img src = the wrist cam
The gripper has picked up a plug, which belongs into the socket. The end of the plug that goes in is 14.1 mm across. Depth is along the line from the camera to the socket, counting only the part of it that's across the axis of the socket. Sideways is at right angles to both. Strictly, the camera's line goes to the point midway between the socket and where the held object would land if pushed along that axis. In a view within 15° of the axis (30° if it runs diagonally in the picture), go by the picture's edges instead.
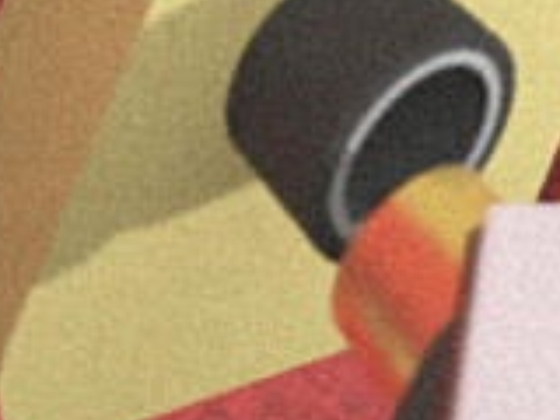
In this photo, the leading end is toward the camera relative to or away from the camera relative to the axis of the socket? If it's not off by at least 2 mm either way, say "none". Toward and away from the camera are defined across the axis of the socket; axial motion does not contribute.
none

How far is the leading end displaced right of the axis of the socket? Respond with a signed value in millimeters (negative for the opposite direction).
-5.3

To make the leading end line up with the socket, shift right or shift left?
Right
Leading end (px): [397, 232]
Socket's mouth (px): [420, 146]
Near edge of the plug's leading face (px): [371, 206]
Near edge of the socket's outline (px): [385, 105]
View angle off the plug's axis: 57.0 degrees
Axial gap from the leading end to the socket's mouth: 3.2 mm
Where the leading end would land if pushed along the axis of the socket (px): [374, 205]
